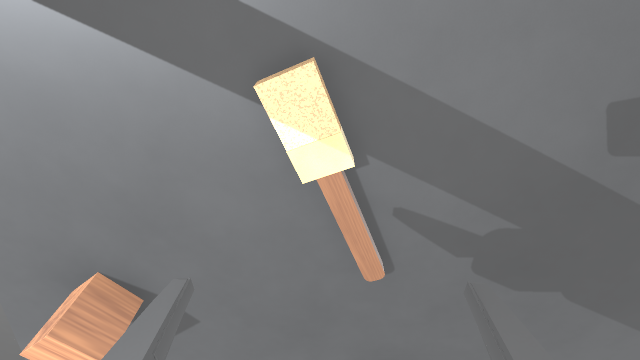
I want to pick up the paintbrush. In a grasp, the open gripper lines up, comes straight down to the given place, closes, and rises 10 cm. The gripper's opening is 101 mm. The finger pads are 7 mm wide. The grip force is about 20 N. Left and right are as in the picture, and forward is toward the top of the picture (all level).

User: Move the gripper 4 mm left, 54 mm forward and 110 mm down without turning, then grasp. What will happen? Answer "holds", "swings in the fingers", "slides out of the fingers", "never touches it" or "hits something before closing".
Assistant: slides out of the fingers

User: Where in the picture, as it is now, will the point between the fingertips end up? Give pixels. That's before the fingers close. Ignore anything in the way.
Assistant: (323, 67)

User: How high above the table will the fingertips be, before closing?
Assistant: 6 mm

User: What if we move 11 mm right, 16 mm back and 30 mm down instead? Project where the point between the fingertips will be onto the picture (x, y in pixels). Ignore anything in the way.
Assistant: (350, 255)

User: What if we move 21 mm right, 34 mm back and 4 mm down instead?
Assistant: (375, 330)
